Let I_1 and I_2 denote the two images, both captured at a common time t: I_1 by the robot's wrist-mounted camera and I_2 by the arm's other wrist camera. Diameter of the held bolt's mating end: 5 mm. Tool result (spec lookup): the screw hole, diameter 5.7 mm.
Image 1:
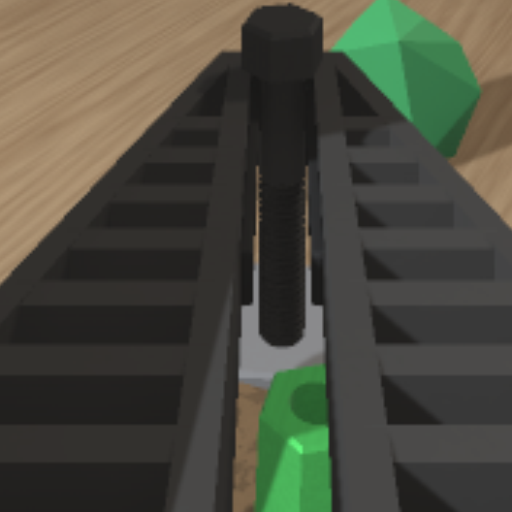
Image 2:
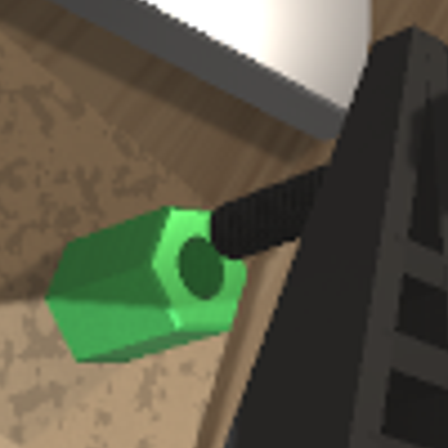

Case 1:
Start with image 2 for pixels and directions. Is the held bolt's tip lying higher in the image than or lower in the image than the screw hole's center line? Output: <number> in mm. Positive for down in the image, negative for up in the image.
-2.0
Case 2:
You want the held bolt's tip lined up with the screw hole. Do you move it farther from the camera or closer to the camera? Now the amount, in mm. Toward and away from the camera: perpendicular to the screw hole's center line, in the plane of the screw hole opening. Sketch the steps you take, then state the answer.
Image 2: leading end at [228, 232], screw hole at [201, 267]
Image 1: leading end at [282, 332], screw hole at [316, 402]
Let g be the gap along the axis, d the offset away from image 2's camera, and s the offset downward in image 2
s ≈ -2.0 mm
In image 2 it looks 3.0 mm out along the axis: 0.72 g + 0.69 d + 0.01 s = 3.0
In image 1 it looks -3.9 mm across the axis (right is positive): 0.82 d + 0.57 s = -3.9
Solving: g = 7.4 mm, d = -3.4 mm
So: farther, 3.4 mm
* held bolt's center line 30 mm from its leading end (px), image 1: [282, 49]
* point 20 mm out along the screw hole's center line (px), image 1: [324, 214]
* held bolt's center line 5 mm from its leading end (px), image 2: [270, 217]
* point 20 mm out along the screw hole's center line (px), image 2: [374, 210]
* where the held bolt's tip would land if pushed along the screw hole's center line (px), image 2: [168, 253]
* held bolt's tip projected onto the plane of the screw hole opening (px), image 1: [279, 401]
